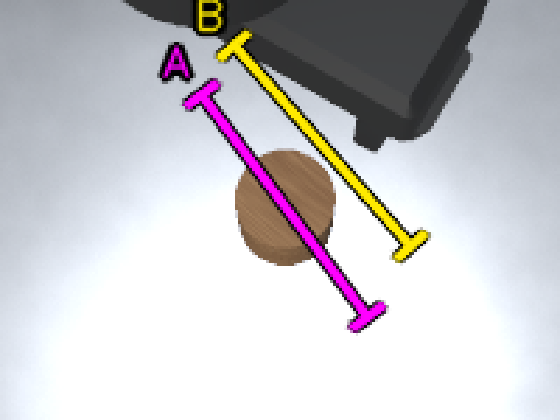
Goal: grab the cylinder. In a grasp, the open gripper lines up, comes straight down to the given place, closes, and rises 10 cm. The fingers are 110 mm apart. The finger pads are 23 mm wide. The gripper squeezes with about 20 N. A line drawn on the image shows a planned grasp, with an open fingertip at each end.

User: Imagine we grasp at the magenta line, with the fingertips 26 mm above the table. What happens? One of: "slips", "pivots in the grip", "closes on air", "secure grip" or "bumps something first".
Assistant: secure grip
